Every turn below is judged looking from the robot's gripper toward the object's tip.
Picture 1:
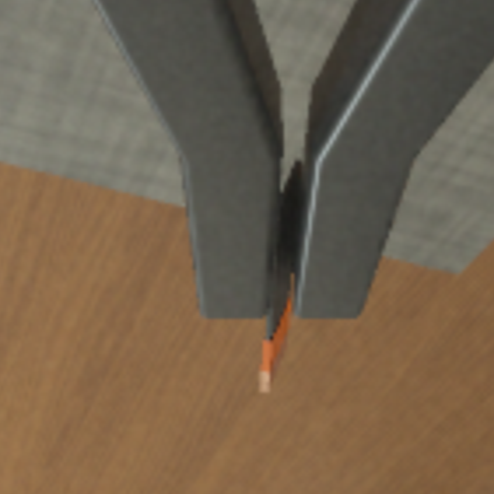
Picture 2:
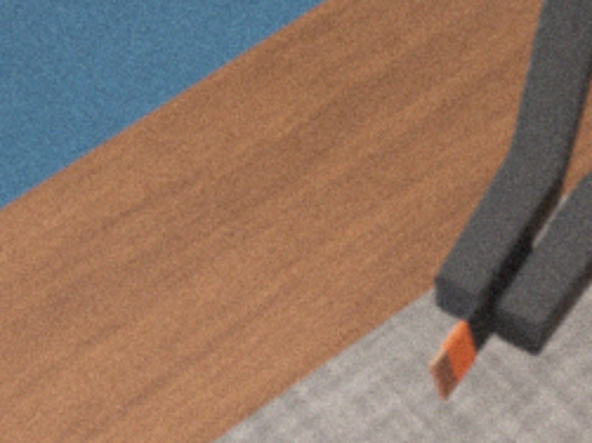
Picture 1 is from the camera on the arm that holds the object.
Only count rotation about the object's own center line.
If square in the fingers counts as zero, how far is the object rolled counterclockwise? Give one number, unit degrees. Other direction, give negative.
-20
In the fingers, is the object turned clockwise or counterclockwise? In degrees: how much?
clockwise, 20°
